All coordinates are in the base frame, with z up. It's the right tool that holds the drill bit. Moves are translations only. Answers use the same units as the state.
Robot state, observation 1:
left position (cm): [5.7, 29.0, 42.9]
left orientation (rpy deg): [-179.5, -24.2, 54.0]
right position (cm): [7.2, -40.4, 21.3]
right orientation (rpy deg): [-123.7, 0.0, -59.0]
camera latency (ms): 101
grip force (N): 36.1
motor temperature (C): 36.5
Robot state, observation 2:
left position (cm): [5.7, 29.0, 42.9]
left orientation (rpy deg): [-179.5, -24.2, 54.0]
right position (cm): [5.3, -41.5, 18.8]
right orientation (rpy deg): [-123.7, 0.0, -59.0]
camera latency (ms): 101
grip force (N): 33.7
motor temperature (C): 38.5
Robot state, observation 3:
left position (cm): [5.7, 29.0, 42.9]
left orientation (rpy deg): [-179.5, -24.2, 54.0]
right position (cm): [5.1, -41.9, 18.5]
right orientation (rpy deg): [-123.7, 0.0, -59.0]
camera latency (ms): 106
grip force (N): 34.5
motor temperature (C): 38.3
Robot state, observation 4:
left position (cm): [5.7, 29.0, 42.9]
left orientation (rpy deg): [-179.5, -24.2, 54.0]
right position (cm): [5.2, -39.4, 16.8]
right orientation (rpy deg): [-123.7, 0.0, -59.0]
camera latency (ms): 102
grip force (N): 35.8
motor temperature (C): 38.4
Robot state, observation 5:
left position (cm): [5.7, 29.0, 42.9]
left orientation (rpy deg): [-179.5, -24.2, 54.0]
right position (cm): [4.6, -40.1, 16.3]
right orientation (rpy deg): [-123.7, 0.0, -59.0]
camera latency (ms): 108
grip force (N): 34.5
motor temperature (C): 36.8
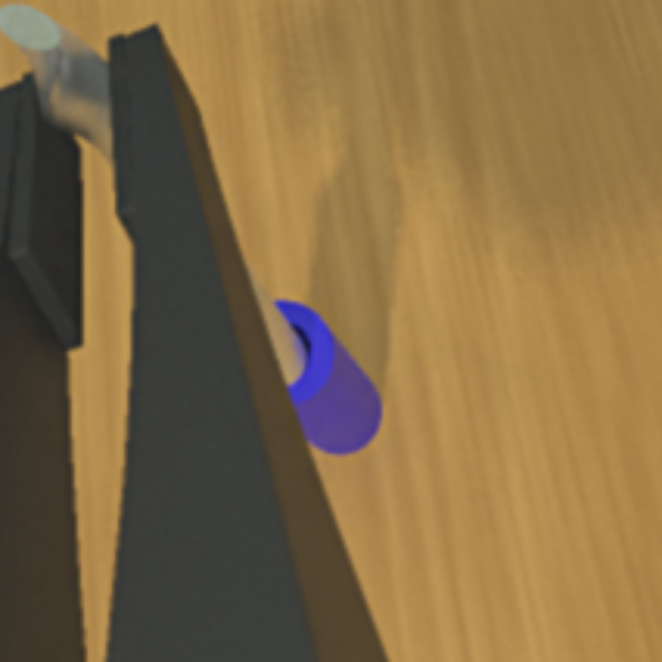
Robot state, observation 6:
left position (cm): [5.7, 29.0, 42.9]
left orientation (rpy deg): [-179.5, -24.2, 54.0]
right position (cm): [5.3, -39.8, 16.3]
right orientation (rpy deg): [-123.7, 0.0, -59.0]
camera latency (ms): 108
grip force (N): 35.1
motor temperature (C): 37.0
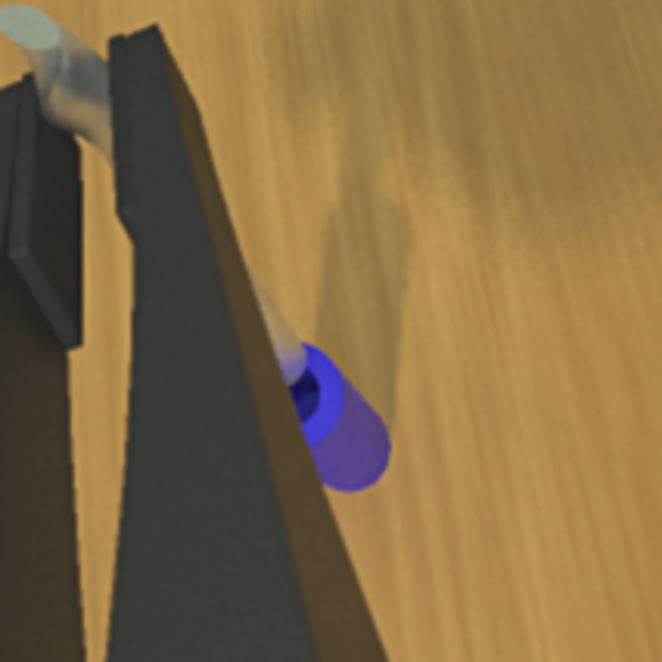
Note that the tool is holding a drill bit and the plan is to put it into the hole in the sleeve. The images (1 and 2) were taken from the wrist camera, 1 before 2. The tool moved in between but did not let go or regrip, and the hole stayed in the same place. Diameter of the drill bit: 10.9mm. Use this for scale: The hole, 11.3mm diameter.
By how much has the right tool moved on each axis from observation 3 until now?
[0.2, 2.1, -2.2]
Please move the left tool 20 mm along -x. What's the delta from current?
[-2.0, 0.0, 0.0]
